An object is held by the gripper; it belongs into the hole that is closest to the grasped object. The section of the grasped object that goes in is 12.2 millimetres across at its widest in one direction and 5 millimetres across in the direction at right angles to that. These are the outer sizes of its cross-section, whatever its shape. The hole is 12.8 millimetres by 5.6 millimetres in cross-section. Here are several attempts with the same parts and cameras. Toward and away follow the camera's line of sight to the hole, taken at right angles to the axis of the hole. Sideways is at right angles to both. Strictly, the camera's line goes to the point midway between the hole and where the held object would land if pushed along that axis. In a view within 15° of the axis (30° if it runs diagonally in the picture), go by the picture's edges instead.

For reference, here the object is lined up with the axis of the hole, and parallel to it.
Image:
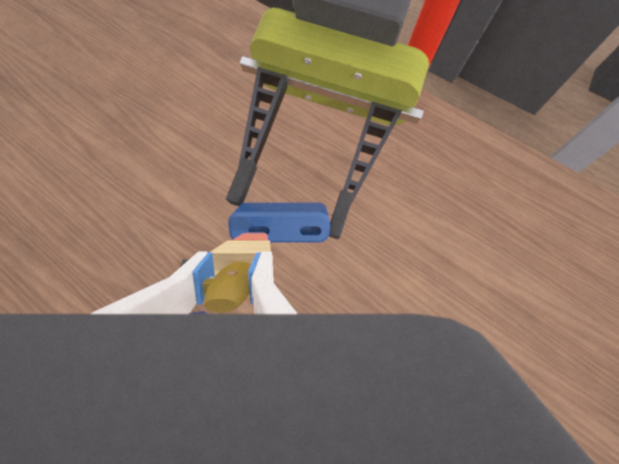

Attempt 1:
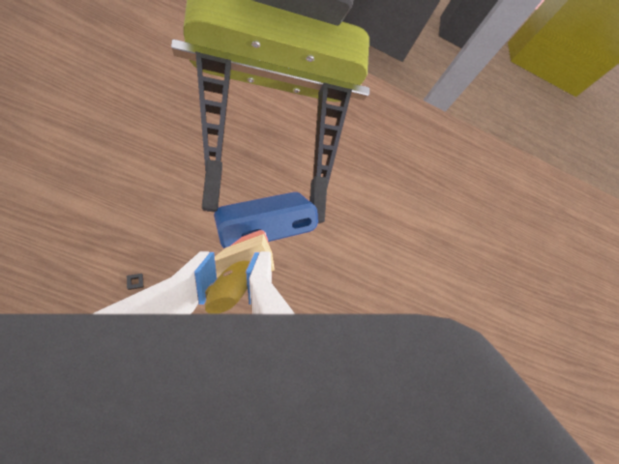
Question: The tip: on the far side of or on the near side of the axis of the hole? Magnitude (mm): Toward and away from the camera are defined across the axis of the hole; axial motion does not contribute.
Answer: Near side, 1 mm
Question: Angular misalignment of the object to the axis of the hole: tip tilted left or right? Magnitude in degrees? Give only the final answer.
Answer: Right, 17°
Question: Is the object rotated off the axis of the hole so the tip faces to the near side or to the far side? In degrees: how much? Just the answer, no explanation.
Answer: Far side, 13°
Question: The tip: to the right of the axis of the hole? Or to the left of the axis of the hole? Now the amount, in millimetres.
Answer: Right, 1 mm
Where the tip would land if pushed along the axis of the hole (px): (254, 232)

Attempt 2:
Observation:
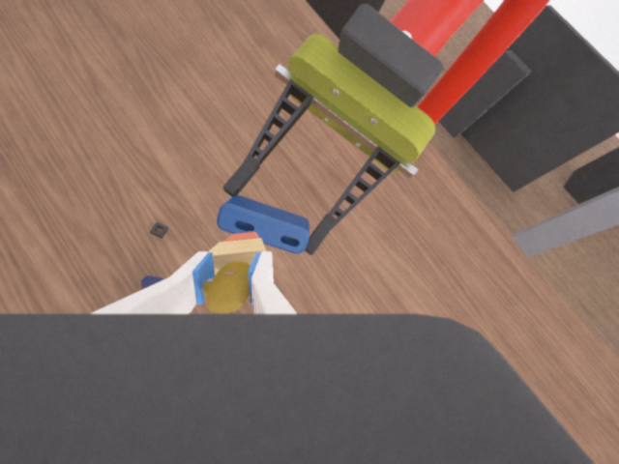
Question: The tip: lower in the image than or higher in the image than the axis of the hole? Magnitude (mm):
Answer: Higher, 2 mm
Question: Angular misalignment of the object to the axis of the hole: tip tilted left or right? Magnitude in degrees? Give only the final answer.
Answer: Left, 6°
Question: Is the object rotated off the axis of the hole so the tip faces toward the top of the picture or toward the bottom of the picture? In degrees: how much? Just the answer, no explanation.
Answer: Up, 1°
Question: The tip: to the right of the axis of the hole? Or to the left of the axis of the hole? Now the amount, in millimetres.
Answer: Right, 6 mm
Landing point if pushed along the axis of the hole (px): (253, 223)

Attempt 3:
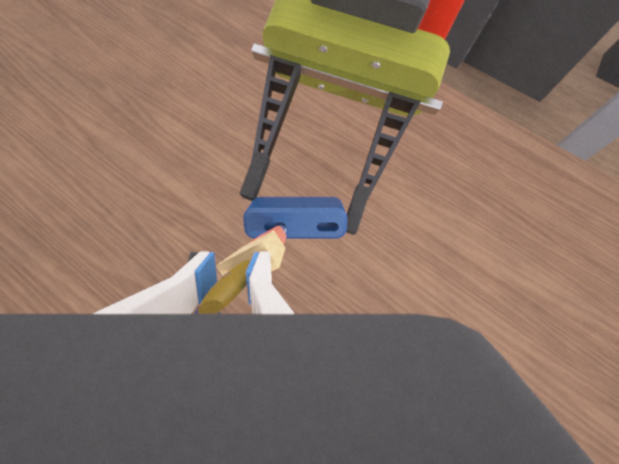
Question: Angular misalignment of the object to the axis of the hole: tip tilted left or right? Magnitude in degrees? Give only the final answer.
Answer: Right, 12°
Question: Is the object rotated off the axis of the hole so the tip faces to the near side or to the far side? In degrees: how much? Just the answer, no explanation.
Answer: Near side, 5°
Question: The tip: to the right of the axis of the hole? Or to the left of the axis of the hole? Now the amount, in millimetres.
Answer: Right, 2 mm
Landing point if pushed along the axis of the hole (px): (278, 227)

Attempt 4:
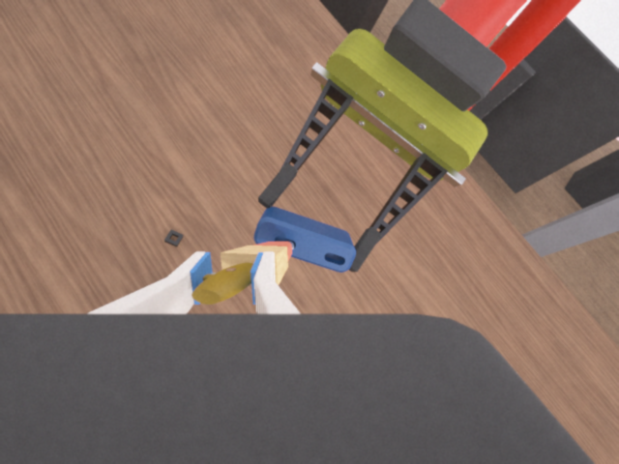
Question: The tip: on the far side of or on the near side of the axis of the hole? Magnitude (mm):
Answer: 0 mm
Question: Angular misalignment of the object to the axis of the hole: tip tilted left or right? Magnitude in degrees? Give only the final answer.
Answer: Right, 18°
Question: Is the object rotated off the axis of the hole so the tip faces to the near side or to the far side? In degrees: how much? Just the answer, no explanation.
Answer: Far side, 2°
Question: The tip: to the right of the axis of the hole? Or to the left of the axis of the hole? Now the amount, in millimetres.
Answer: 0 mm
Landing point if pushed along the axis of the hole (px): (284, 242)

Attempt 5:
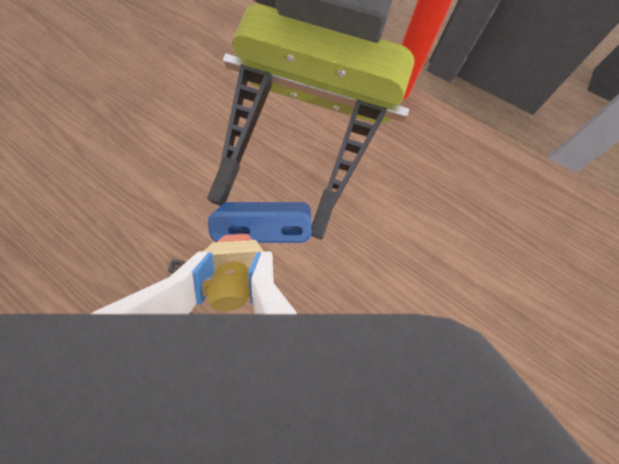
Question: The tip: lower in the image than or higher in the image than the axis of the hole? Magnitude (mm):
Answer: Lower, 2 mm
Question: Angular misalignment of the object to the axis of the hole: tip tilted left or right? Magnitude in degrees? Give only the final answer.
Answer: Left, 11°
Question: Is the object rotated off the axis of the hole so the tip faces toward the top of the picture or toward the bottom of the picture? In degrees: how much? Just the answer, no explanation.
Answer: Down, 1°
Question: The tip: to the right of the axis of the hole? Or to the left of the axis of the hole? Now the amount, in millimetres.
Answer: 0 mm
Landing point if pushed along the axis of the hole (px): (239, 233)
